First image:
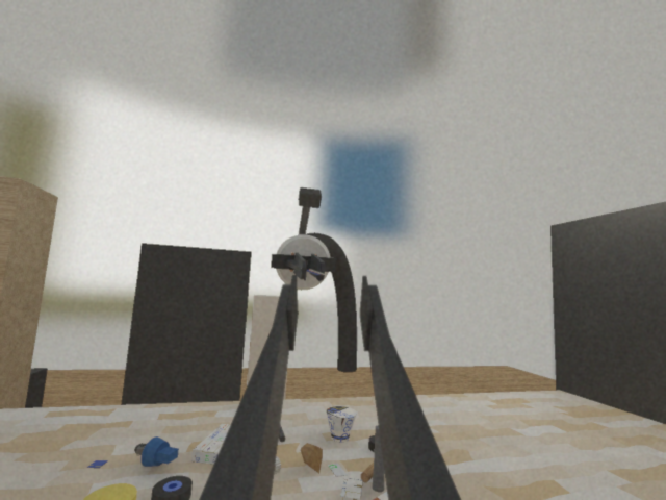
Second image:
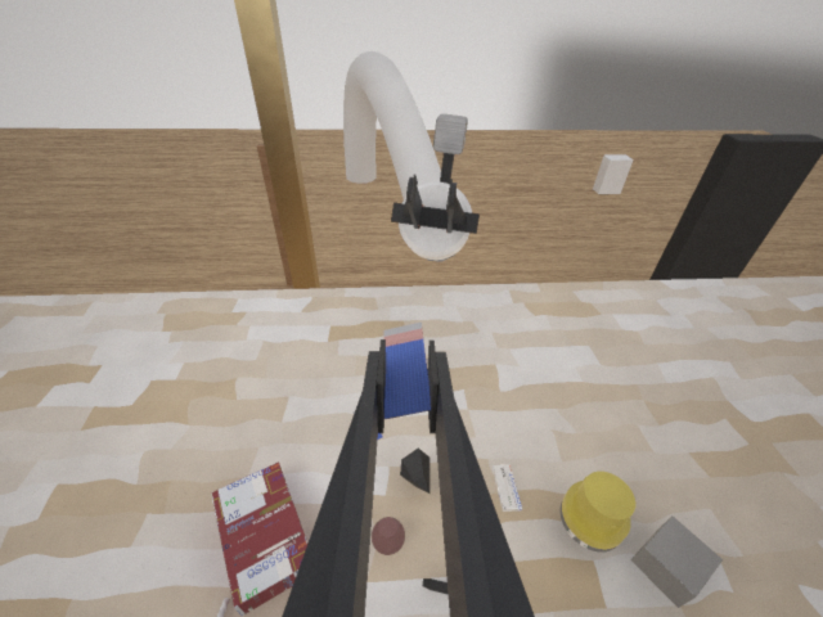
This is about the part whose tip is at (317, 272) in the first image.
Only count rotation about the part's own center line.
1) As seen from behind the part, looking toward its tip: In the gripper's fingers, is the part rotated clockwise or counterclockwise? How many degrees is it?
counterclockwise, 15 degrees

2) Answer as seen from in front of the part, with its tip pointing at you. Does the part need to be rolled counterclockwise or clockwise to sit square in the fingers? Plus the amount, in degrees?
counterclockwise, 15 degrees

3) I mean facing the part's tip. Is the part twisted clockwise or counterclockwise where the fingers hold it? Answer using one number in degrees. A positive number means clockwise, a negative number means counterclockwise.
15
